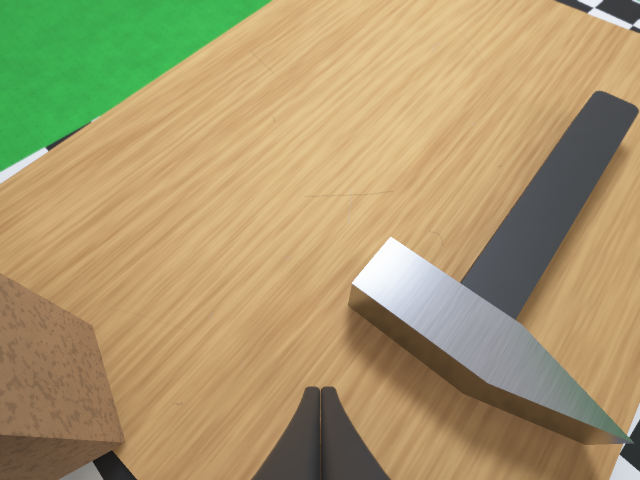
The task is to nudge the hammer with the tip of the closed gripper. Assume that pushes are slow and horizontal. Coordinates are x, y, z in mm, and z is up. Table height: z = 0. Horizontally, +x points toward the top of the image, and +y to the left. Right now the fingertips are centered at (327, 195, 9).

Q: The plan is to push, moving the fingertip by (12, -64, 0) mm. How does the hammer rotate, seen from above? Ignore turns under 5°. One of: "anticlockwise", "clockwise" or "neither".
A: anticlockwise
